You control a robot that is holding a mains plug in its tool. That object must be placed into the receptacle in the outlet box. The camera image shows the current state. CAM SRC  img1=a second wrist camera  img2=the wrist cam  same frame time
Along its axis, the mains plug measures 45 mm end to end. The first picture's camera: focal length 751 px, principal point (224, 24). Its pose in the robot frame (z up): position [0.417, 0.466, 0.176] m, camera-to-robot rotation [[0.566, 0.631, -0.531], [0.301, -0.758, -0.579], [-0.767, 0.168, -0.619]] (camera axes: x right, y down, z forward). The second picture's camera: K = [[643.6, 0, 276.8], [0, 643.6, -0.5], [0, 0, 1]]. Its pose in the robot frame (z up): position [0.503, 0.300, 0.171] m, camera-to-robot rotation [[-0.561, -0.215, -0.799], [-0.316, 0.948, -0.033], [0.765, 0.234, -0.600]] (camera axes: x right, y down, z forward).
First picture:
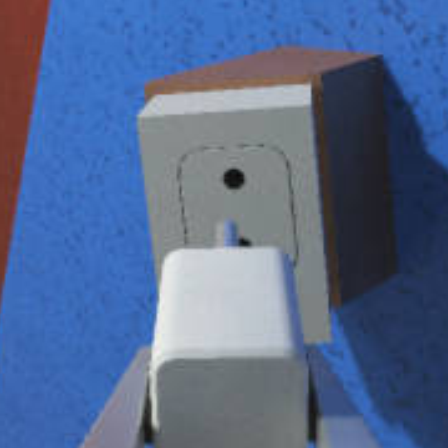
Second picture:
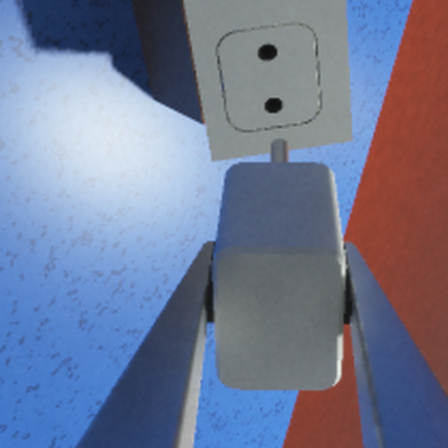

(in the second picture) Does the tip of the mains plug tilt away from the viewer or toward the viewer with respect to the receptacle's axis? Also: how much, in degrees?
9 degrees away
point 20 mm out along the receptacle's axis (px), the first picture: (229, 248)
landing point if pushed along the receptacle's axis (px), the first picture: (244, 199)
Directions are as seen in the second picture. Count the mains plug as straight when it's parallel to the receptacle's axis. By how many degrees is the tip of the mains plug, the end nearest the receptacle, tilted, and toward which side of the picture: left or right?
6° to the right
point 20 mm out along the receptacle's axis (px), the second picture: (278, 121)
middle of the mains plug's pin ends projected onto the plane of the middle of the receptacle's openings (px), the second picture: (264, 91)
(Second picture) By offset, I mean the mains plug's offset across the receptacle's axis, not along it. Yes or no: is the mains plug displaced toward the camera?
No
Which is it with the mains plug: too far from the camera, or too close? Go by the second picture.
Too far from the camera, 3.7 mm.
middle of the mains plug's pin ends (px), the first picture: (227, 268)
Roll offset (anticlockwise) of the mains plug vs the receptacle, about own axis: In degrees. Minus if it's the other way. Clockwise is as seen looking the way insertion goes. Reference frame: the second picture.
-6
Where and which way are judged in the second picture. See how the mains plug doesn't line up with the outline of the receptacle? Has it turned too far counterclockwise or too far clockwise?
clockwise
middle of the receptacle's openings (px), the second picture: (270, 79)
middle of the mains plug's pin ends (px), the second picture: (279, 178)
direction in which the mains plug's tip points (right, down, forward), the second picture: [0.01, -0.33, 0.95]
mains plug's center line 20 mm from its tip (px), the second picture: (279, 232)
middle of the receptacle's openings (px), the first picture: (237, 214)
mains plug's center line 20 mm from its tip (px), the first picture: (228, 332)
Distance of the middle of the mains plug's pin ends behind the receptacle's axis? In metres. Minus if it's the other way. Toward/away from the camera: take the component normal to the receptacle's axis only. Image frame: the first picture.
-0.0043
